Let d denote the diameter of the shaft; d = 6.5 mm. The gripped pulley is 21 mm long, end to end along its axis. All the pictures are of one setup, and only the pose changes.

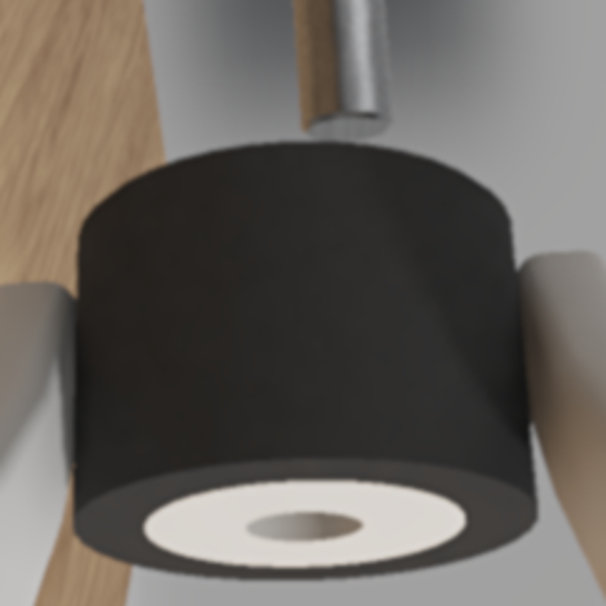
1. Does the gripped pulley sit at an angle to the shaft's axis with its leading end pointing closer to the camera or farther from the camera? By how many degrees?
10° farther
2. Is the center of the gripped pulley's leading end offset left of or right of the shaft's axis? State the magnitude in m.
0.0042 m left
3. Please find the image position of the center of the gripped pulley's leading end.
[293, 233]
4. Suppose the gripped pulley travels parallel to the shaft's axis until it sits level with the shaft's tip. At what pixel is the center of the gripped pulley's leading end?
[287, 132]

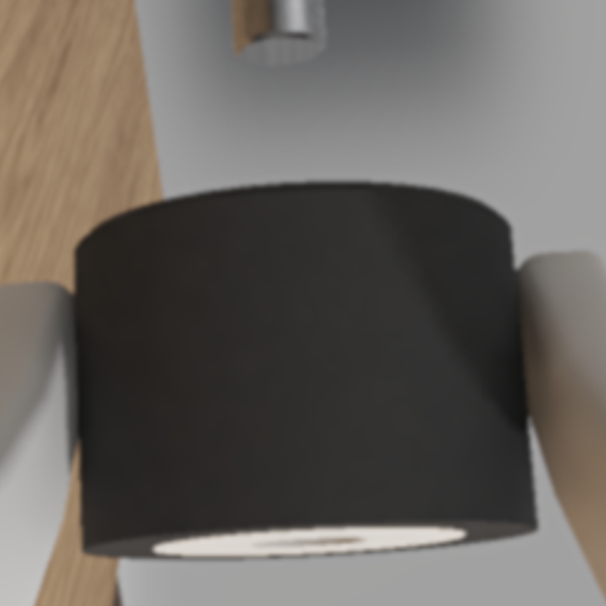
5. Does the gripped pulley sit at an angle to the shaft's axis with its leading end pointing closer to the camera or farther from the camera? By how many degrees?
0°
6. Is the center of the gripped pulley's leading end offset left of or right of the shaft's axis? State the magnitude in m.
0.0000 m
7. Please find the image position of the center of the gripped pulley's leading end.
[290, 236]
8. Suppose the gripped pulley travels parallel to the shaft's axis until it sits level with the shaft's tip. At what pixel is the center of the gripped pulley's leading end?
[280, 52]

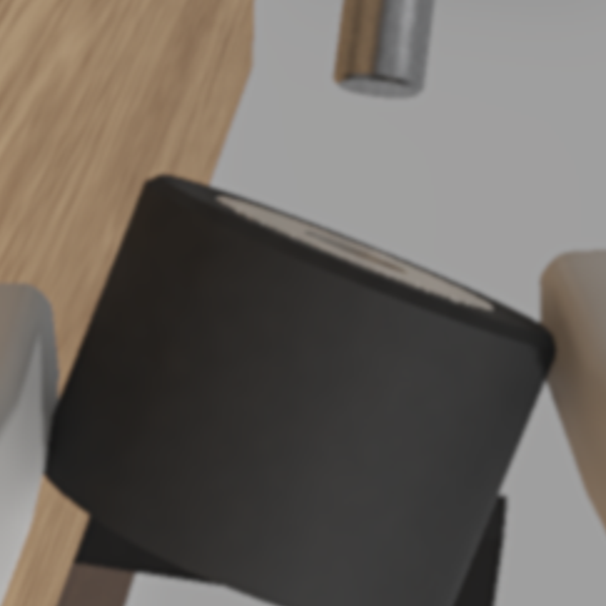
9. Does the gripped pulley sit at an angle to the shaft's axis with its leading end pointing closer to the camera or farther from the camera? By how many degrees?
10° closer
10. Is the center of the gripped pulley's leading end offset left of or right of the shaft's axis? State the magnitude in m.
0.0002 m left
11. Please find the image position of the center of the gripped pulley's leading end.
[354, 251]
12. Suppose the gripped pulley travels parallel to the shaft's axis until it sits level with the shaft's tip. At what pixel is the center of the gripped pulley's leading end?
[376, 77]

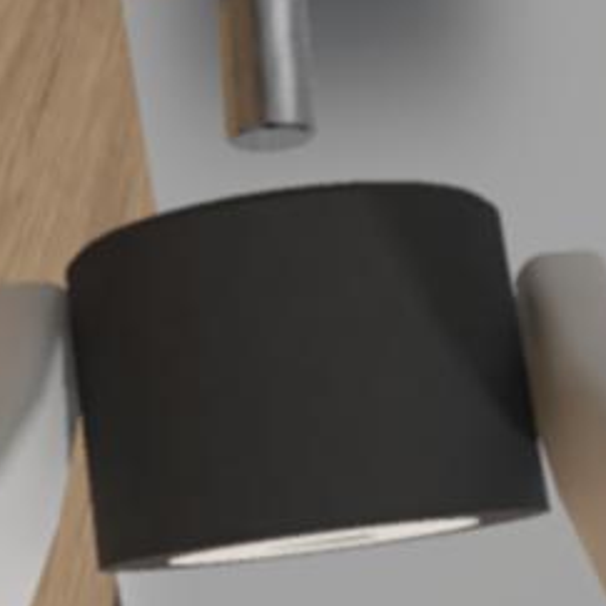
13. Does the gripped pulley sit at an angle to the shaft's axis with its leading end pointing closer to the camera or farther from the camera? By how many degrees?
1° closer
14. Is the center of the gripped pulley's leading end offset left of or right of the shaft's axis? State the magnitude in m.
0.0001 m right
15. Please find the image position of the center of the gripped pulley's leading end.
[280, 237]
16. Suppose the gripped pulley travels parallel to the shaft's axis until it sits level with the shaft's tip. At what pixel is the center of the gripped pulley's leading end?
[272, 128]

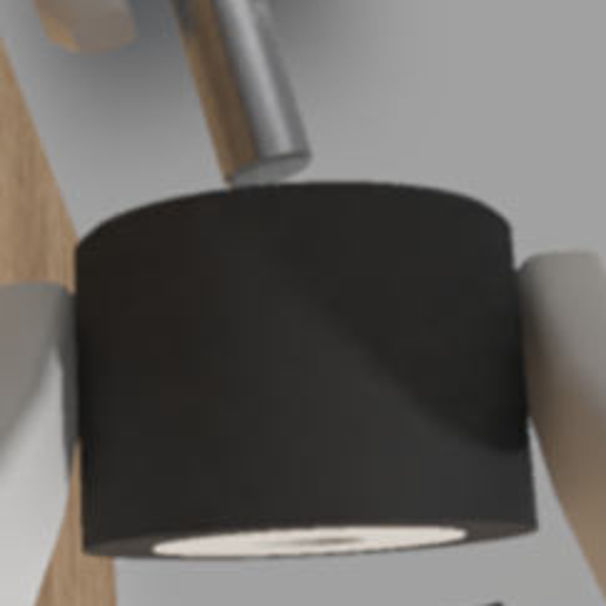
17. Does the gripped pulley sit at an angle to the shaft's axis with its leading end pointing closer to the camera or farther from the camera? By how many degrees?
2° farther
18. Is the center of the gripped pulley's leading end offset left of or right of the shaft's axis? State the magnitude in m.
0.0001 m right
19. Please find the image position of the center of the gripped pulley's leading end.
[290, 236]
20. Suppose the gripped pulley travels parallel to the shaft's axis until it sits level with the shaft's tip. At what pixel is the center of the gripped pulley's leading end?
[272, 175]

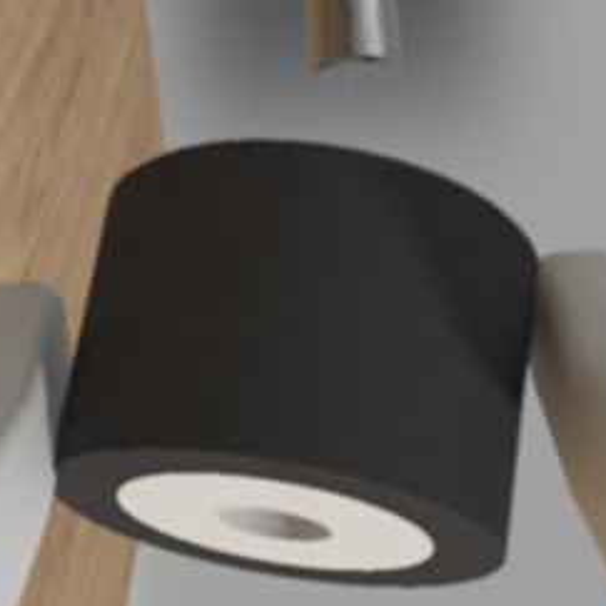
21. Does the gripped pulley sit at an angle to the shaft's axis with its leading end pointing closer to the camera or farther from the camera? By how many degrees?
10° farther
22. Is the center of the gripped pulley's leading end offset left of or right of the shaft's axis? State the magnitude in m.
0.0031 m left
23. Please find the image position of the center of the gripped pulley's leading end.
[322, 233]
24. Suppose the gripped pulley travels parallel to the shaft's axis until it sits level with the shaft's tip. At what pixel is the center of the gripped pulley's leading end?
[312, 79]

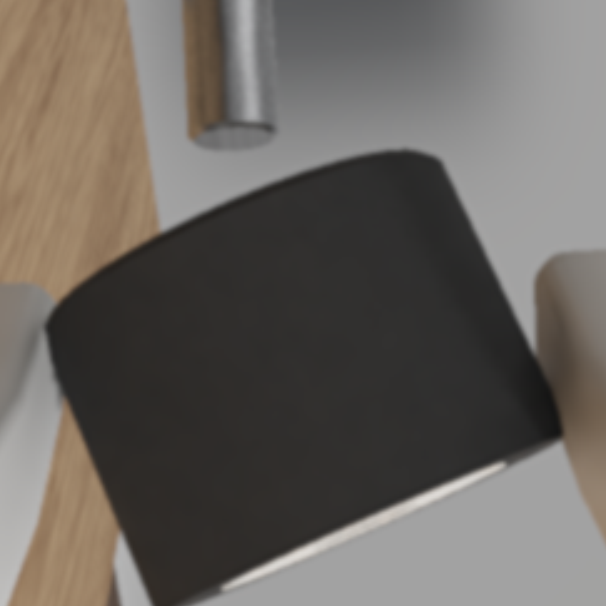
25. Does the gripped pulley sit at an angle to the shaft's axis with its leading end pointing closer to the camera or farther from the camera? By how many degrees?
1° closer
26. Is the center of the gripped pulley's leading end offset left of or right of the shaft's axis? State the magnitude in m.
0.0000 m
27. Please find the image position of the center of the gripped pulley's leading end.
[238, 245]
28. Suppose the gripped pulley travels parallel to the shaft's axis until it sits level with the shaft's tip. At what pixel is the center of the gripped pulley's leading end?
[233, 131]

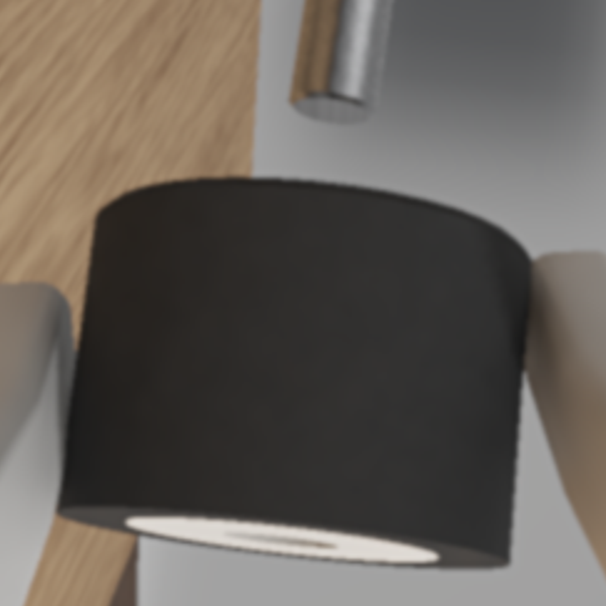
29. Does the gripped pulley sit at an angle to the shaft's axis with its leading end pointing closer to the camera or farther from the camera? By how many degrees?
0°
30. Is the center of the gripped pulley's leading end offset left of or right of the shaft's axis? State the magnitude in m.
0.0000 m
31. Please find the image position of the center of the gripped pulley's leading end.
[312, 236]
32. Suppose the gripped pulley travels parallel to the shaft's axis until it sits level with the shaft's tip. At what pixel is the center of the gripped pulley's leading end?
[335, 84]
